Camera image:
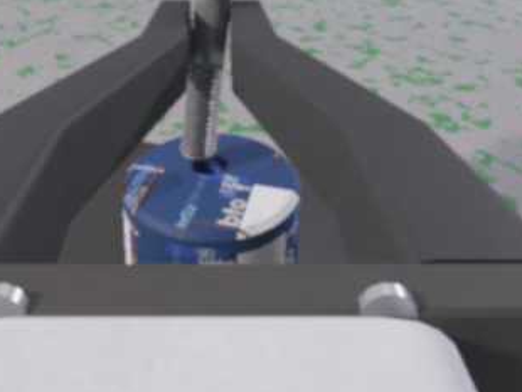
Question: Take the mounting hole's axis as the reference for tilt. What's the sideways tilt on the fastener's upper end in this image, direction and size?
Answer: Right, 6°
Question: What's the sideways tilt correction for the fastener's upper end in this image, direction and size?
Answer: Left, 6°
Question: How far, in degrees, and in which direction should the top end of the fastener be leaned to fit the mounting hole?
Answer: 6° to the left
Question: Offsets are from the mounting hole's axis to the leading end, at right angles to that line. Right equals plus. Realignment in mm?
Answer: 3.2 mm
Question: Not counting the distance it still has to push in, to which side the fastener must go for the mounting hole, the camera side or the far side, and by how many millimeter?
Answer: To the far side, 1.3 mm.
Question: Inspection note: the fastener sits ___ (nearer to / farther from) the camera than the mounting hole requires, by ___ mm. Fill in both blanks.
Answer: Nearer to, 1.3 mm
